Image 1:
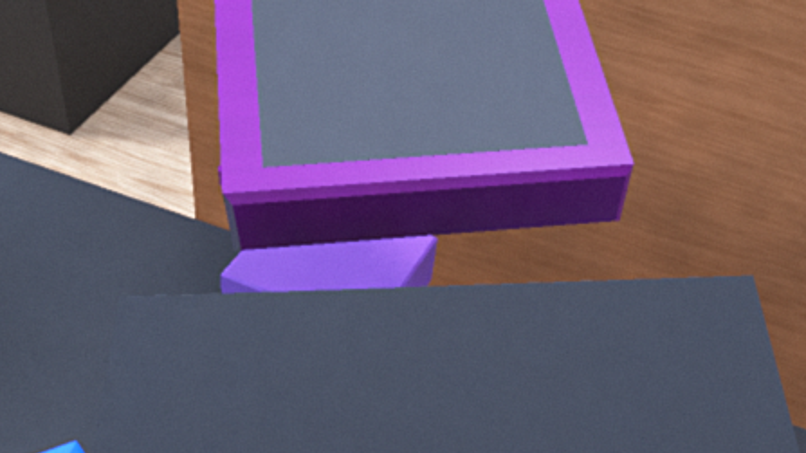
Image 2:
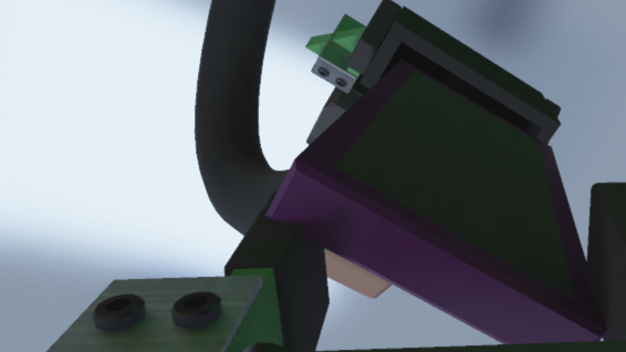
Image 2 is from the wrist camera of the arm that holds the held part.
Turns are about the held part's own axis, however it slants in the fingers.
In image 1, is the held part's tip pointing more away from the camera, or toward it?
toward

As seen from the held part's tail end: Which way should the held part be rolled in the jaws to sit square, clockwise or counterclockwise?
counterclockwise
